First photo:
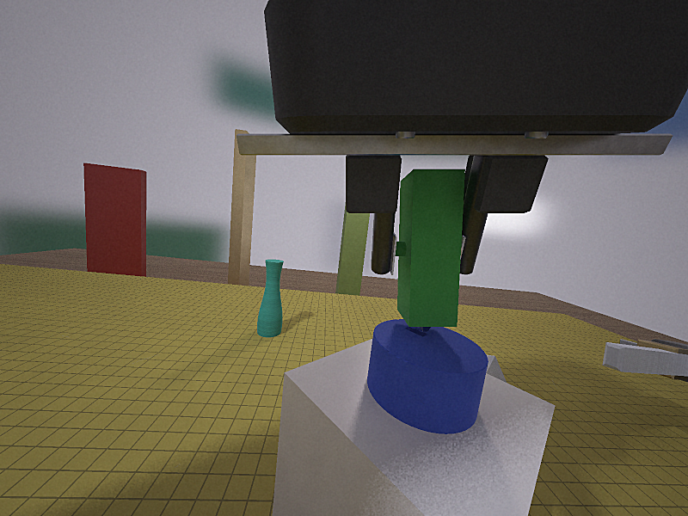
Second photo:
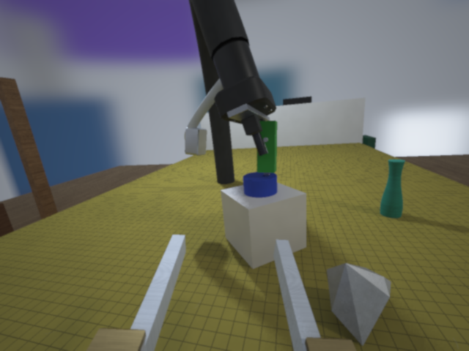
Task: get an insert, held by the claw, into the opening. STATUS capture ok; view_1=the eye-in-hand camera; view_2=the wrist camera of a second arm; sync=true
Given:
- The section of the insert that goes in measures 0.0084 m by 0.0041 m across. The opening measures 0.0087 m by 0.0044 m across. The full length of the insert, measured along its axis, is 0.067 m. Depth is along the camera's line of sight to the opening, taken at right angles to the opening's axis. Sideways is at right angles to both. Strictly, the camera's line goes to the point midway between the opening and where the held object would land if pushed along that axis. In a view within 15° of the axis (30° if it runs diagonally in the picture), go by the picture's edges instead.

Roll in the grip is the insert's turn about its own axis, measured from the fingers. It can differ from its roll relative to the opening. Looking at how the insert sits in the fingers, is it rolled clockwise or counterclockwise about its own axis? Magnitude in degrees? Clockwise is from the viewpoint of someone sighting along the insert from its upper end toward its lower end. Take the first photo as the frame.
0 deg
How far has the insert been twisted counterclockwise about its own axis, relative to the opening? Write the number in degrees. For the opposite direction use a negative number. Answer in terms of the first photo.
-44
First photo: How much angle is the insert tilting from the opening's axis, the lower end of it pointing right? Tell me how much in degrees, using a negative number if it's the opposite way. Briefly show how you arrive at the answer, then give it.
Lower end at [423, 329]
50 mm back along its center line: [427, 217]
If it were straight, that would be at [442, 218]
The difference has a component of 14.3 px left
At about 2.49 px/mm, that's 14.3 / 2.49 = 5.7 mm
Its upper end leans asin(5.7 / 50) = 7° that way, so its lower end points right
Answer: 7
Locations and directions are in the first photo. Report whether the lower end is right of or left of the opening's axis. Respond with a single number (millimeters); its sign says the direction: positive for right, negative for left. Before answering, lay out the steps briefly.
Lower end at [423, 329], opening at [416, 331]
Gap along the axis ≈ 0.3 mm
Pushed straight in, it lands at [423, 330]
Its miss has a component of 7.2 px right
Scale that way ≈ 2.38 px/mm
Offset = 7.2 / 2.38 = 3.0 mm
Answer: 3.0
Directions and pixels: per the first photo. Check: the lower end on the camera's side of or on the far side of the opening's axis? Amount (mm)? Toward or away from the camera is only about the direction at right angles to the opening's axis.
Far side, 2.9 mm
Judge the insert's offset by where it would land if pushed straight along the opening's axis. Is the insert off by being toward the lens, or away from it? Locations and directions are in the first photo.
Away from the lens, 2.9 mm.
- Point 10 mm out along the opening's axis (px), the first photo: [419, 309]
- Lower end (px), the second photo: [266, 175]
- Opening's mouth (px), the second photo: [266, 175]
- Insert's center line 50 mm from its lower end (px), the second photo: [267, 136]
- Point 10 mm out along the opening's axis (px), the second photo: [265, 167]
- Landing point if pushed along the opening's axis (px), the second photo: [266, 176]
